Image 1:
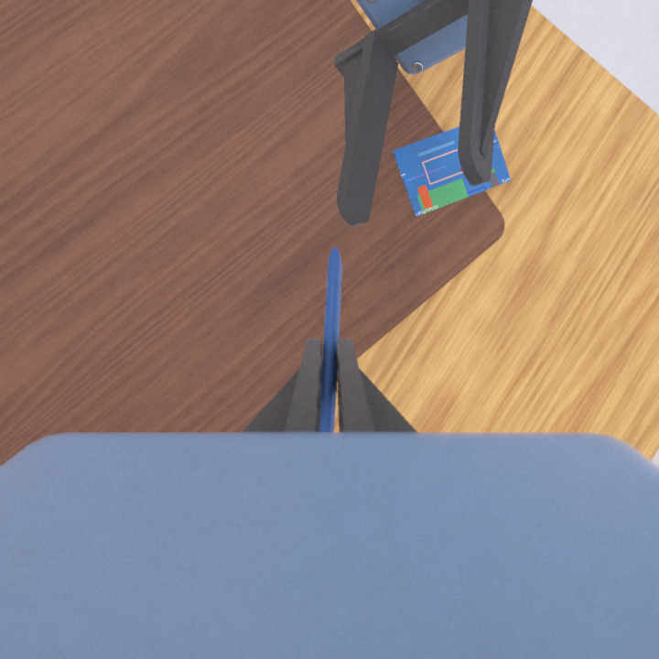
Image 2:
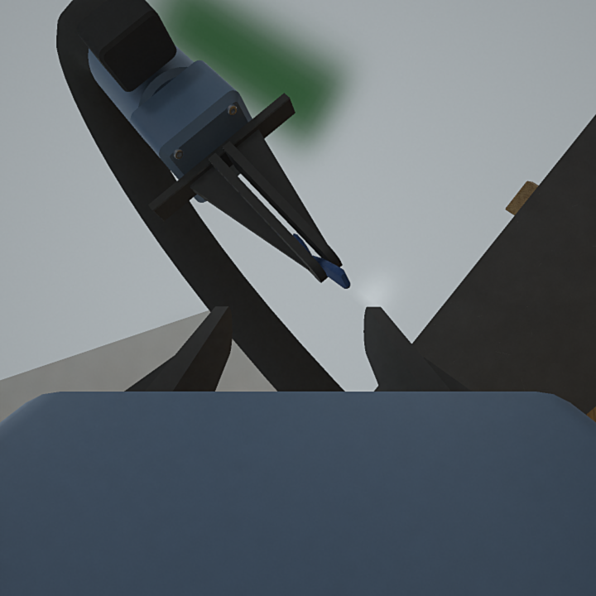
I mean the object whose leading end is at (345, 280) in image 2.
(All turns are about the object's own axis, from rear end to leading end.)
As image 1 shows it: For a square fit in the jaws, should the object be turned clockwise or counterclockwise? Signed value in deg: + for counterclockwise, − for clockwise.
-12
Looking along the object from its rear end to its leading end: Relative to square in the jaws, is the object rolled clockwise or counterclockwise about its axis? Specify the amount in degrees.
12 degrees counterclockwise
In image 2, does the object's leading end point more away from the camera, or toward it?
Toward
